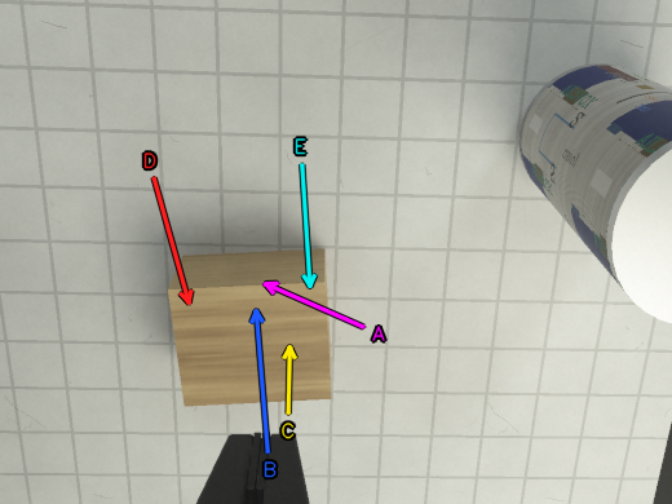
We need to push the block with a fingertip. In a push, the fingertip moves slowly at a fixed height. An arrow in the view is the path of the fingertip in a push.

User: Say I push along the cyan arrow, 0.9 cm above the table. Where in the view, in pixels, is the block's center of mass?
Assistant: (256, 326)

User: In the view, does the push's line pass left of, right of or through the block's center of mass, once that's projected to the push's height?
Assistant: Right of it

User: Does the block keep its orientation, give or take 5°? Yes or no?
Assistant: No
